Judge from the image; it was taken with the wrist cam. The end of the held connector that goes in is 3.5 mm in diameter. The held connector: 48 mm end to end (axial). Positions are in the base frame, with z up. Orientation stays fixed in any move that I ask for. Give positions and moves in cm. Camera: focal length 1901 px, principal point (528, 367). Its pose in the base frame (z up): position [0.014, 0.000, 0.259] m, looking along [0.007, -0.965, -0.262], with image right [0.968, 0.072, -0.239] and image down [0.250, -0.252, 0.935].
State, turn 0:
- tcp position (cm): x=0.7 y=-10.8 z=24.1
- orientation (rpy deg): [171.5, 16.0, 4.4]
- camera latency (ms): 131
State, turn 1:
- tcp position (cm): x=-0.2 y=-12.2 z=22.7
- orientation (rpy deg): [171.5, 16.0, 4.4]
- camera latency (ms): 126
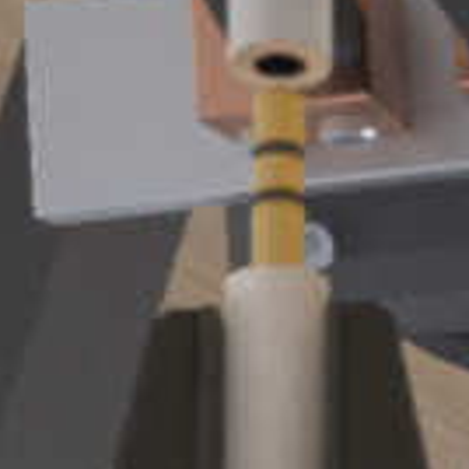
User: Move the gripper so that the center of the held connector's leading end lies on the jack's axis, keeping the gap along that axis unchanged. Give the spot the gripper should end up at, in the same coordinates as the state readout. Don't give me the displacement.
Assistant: x=-0.2 y=-12.2 z=22.7
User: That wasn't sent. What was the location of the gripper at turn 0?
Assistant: x=0.7 y=-10.8 z=24.1
